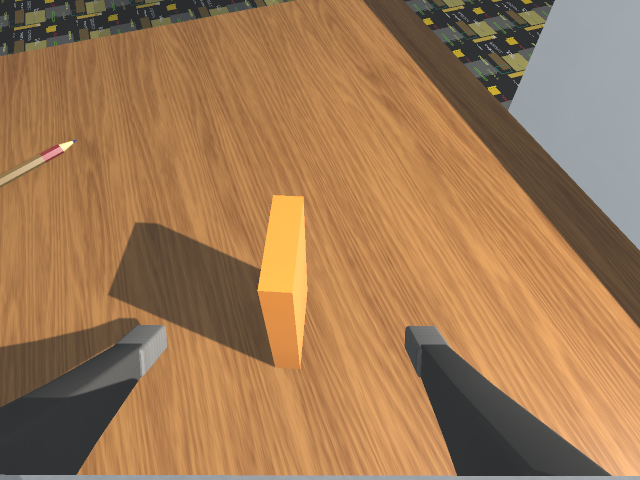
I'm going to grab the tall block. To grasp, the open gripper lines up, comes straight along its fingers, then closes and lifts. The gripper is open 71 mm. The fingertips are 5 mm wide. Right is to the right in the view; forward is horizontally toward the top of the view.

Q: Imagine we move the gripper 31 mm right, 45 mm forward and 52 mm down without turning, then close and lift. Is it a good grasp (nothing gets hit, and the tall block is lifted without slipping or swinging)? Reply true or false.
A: false

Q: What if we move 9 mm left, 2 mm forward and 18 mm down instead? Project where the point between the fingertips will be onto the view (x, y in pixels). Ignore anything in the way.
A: [263, 353]

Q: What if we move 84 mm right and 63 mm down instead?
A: [498, 397]
